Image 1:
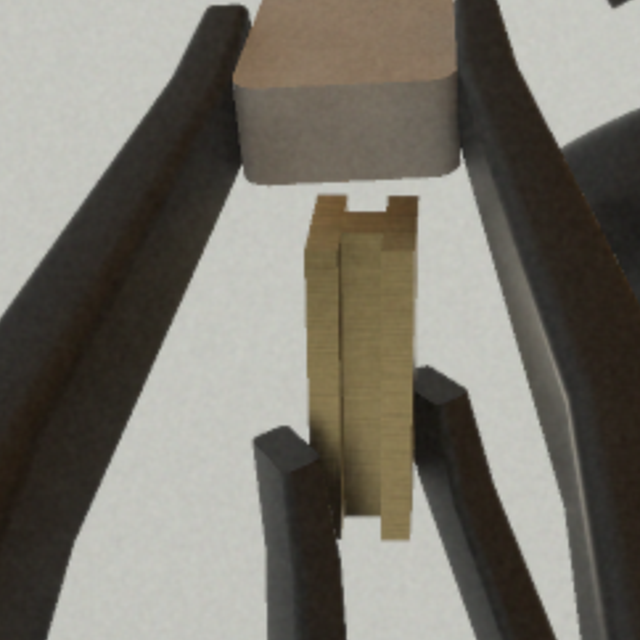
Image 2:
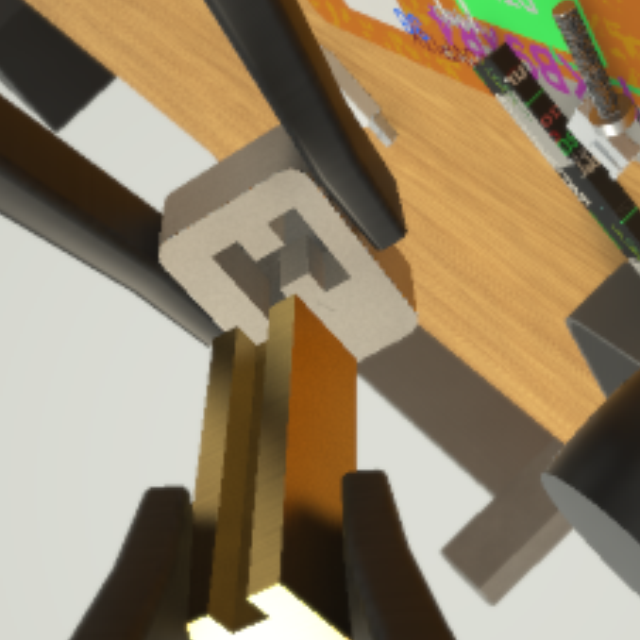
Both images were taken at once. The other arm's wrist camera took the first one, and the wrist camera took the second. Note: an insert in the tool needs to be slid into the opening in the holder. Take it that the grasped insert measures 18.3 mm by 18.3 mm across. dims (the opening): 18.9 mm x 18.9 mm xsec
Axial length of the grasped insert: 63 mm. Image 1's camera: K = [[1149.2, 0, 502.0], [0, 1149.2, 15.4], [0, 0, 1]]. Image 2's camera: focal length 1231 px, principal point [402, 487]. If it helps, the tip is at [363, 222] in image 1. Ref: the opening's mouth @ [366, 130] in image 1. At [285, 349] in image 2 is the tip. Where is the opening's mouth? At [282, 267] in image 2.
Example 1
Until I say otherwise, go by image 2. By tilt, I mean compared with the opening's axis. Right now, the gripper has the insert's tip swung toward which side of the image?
Right
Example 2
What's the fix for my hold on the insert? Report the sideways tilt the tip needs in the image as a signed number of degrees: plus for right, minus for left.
-3°
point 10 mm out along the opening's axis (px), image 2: [282, 299]
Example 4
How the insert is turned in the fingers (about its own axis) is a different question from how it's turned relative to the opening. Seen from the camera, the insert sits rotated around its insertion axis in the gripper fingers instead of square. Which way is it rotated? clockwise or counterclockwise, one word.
counterclockwise
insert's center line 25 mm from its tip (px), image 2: [279, 449]
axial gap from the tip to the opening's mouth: 19.5 mm
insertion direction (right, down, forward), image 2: [-0.08, -0.71, 0.70]
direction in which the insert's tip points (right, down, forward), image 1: [0.04, -0.93, -0.37]
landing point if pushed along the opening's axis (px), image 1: [356, 121]
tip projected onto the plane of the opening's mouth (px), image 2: [284, 284]
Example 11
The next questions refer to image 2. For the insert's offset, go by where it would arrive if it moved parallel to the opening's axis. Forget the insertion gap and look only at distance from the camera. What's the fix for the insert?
Move it toward the camera.
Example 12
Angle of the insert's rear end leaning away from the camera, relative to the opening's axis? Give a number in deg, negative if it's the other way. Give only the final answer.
2
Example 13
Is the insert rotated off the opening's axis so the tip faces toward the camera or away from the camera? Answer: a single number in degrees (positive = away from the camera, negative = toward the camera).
-2
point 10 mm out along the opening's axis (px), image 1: [370, 183]
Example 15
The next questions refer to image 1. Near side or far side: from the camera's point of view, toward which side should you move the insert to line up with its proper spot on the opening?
Near side
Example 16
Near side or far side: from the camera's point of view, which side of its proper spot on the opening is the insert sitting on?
Far side
